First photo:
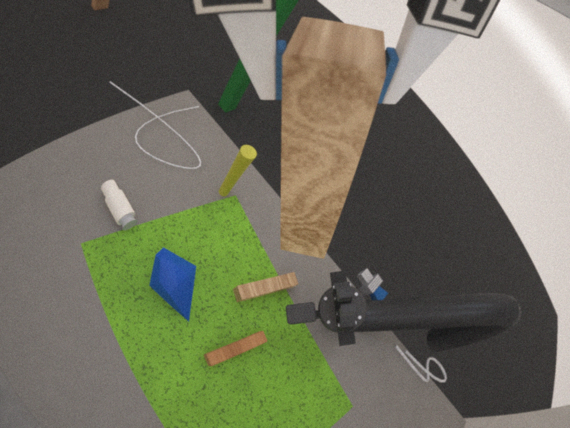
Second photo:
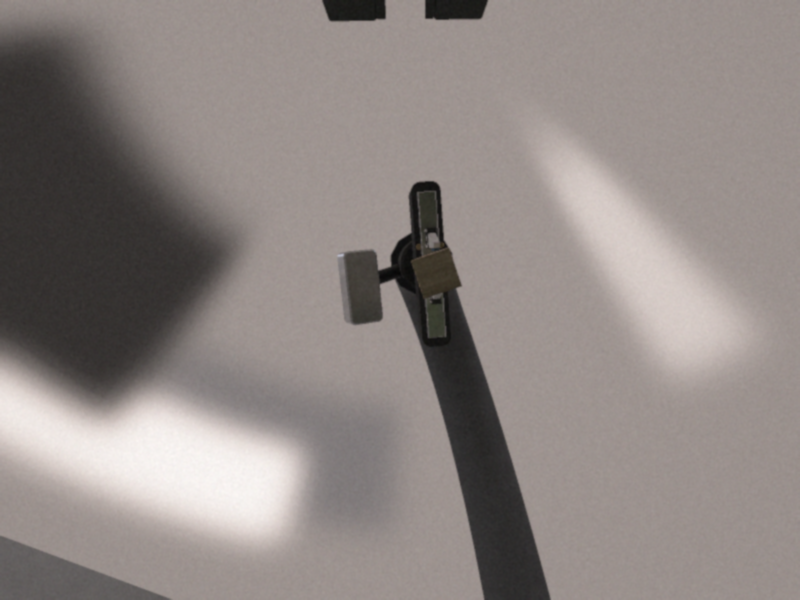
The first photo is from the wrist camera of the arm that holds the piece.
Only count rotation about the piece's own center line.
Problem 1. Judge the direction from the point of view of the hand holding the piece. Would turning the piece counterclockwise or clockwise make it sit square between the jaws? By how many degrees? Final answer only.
14.3° counterclockwise

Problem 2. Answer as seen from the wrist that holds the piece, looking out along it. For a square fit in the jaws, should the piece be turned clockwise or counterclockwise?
Counterclockwise
